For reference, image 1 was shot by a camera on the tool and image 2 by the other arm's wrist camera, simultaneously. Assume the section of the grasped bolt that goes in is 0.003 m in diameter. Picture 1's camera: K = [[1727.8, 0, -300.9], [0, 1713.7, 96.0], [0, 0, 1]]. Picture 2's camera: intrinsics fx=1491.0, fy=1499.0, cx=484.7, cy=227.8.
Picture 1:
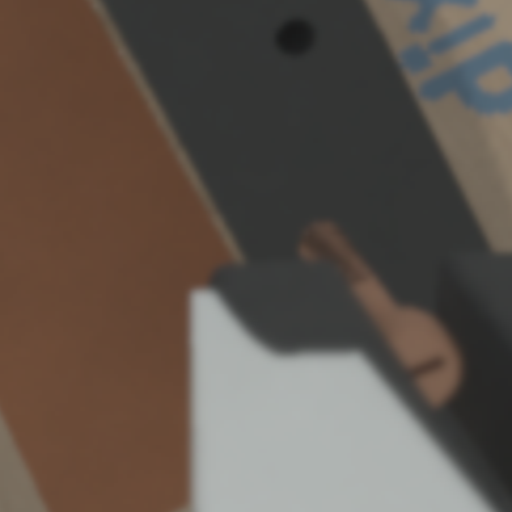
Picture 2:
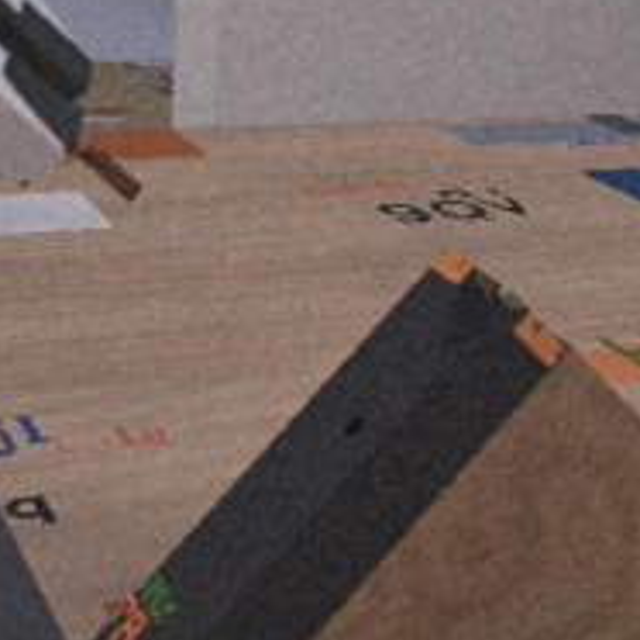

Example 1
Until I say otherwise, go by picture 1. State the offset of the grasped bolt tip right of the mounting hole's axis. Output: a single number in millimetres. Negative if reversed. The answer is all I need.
-9.4

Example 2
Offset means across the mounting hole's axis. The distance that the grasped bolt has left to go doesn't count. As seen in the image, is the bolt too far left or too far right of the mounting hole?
Too far left

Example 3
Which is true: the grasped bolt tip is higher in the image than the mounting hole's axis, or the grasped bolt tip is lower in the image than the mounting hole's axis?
Lower

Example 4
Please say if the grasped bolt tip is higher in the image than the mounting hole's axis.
No

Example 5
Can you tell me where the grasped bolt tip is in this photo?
(321, 241)

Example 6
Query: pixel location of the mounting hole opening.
(295, 37)

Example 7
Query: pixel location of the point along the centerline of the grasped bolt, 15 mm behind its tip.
(391, 343)

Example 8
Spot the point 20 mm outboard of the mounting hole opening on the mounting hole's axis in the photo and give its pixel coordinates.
(361, 109)

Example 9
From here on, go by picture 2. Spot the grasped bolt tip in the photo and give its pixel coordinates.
(134, 193)

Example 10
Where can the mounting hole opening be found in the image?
(354, 425)

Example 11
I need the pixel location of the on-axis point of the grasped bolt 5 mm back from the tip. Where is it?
(107, 169)

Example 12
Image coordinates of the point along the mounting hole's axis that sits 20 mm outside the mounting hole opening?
(259, 342)

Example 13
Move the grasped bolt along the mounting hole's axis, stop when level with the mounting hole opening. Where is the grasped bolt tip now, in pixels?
(346, 383)

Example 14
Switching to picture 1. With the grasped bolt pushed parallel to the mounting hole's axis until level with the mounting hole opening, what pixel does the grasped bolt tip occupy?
(189, 52)

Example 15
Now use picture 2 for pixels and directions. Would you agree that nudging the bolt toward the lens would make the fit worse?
No

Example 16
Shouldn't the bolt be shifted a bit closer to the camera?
Yes

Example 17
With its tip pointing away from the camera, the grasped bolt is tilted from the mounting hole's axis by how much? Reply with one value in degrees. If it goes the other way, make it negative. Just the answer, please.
0

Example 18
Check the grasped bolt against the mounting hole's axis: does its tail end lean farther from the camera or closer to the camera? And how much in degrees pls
0°

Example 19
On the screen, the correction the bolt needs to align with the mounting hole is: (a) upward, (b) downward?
(b) downward
